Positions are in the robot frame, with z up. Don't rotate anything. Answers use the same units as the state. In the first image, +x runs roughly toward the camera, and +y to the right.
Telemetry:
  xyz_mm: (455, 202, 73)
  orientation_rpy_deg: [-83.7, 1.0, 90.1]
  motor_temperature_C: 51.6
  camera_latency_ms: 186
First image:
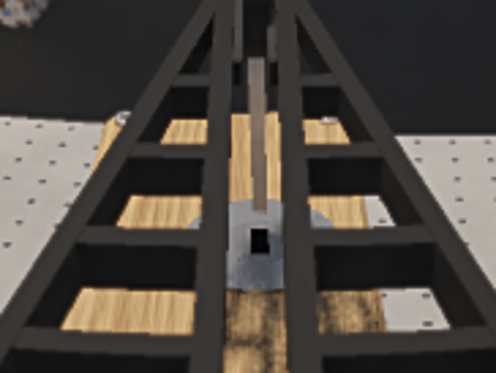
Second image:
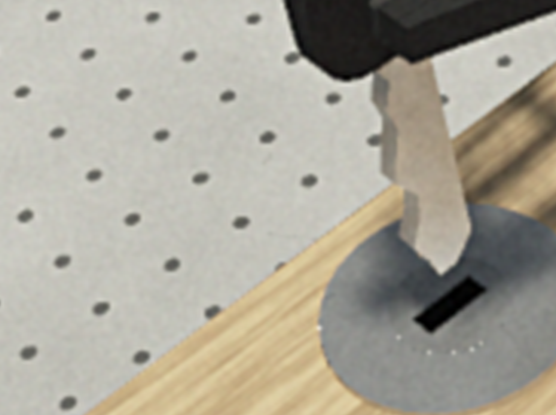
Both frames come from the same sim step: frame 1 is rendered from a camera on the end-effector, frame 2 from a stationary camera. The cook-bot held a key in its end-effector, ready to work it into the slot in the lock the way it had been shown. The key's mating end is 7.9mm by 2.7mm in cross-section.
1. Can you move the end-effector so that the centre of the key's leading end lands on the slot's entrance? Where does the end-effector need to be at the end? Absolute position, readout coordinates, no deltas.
(455, 202, 66)
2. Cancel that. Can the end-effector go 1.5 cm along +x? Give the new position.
(470, 202, 73)
